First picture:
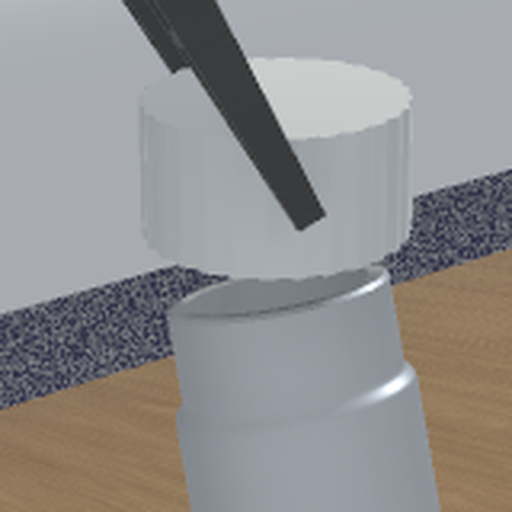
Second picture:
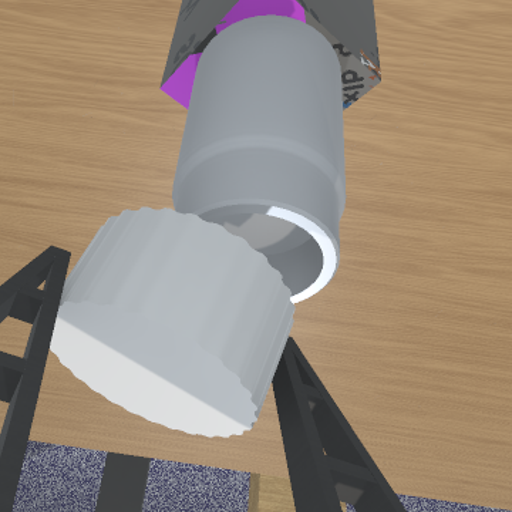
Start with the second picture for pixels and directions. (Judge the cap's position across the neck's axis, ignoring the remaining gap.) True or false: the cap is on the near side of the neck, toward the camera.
True
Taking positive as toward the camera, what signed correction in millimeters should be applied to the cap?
-5.9 mm
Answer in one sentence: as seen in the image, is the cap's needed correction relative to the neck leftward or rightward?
Its needed correction is rightward.
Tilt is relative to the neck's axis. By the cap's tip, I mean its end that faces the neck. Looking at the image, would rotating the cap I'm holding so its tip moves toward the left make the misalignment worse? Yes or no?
No
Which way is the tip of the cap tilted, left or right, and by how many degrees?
Right, 15 degrees
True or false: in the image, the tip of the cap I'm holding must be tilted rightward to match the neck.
False
